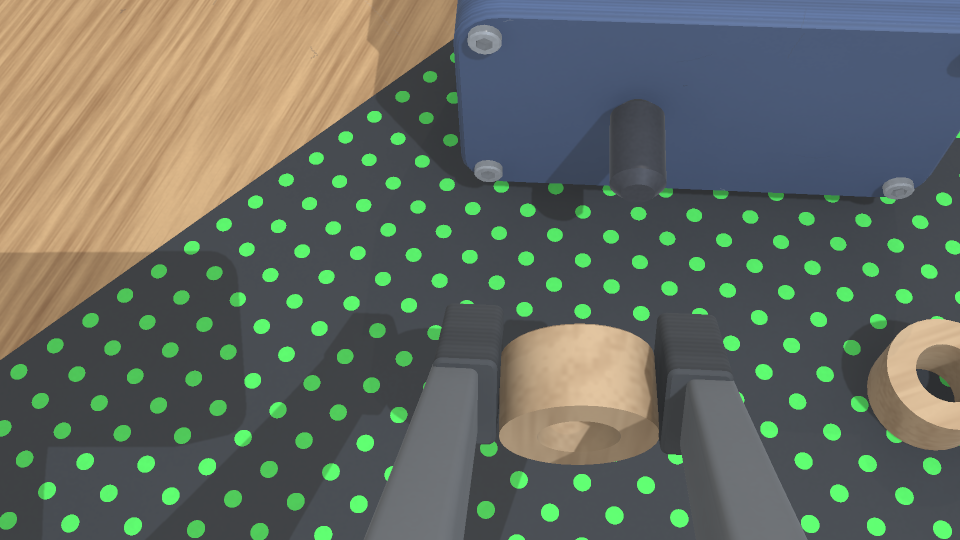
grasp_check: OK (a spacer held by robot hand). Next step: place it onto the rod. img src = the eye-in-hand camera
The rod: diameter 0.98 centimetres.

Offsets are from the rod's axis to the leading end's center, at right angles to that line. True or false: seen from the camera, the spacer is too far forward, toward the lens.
True
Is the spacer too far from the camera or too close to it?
Too close to the camera, by 19.9 mm.
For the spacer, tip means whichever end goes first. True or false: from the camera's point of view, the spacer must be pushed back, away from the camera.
True
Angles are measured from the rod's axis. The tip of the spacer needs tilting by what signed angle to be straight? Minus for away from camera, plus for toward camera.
+2°
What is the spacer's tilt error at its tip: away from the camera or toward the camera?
The tip is off by 2° away from the camera.
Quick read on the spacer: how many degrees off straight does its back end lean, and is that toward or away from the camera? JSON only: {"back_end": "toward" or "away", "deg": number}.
{"back_end": "toward", "deg": 2}
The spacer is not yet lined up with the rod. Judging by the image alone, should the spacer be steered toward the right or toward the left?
Toward the right
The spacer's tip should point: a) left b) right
b
